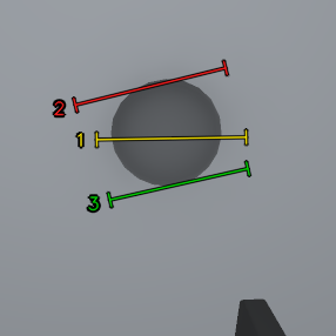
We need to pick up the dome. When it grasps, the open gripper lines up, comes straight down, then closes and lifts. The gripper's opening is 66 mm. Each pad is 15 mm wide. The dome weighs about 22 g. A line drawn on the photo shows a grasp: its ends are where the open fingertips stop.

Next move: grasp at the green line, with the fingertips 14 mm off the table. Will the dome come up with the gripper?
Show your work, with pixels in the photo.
Open fingertips: (109, 199) and (247, 168)
Way in: clear.
The fingers overlap it by 8 mm from their tips.
They meet a corner or a slope.
That's too steep for friction to hold.
Answer: No.
